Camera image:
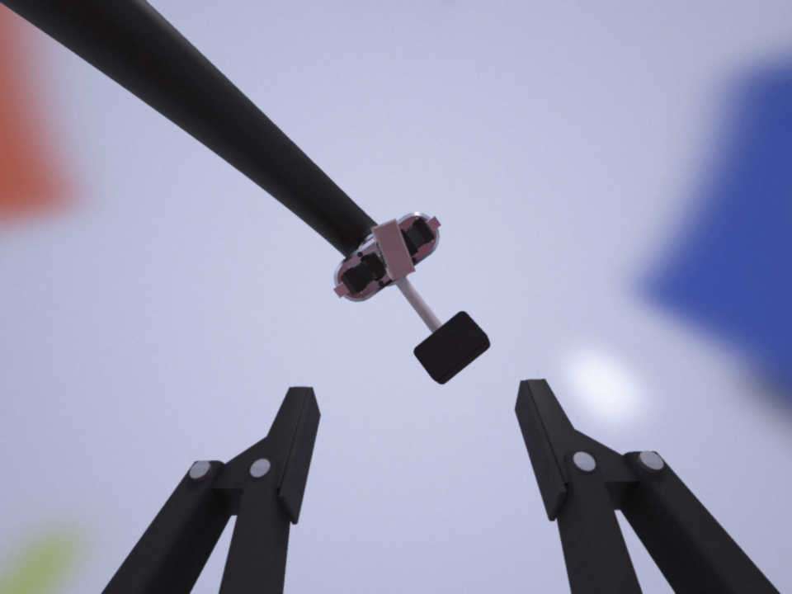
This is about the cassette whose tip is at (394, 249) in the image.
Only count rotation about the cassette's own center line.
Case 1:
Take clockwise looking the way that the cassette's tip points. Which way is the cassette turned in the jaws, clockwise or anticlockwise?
Anticlockwise
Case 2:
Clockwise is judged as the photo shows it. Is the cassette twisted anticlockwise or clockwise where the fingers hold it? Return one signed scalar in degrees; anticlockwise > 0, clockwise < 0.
-14
